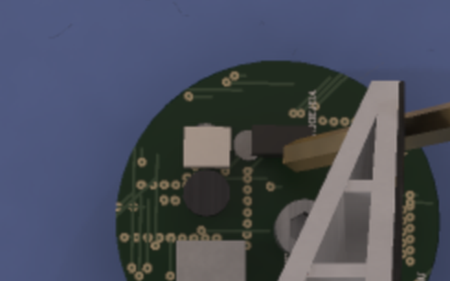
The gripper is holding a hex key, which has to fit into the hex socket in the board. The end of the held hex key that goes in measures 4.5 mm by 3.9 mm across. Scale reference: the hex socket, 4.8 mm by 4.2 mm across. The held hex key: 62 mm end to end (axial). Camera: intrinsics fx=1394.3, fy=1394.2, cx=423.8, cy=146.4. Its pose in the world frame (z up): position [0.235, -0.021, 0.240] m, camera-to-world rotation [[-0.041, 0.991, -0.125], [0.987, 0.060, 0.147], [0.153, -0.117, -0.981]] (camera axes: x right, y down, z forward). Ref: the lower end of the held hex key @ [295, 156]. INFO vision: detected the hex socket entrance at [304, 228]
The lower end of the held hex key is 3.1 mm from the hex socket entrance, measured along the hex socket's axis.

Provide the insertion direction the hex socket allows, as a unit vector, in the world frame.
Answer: [0.00, 0.00, -1.00]

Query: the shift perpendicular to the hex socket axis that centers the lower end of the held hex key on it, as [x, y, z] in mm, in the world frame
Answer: [9.8, 2.1, 0.0]

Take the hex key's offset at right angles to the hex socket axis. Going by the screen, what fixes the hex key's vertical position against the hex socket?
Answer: Bring it lower

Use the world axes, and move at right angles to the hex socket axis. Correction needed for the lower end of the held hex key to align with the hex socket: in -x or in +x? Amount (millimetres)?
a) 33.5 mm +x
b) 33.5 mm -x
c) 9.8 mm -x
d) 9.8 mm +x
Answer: d

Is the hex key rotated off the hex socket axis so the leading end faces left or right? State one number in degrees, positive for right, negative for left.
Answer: -21

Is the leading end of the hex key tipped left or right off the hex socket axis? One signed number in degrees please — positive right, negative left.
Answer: -21

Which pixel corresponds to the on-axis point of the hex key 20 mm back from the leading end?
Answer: [360, 141]

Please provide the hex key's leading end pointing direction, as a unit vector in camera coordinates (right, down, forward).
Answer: [-0.49, 0.10, 0.86]

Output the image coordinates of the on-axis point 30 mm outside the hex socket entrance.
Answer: [322, 213]

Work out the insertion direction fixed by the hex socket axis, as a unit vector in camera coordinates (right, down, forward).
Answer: [-0.15, 0.12, 0.98]

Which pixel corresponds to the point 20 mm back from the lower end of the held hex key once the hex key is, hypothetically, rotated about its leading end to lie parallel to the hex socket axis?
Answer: [305, 138]

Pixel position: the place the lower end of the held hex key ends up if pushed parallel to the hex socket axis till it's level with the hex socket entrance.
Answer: [294, 158]

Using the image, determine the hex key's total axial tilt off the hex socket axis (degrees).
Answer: 21
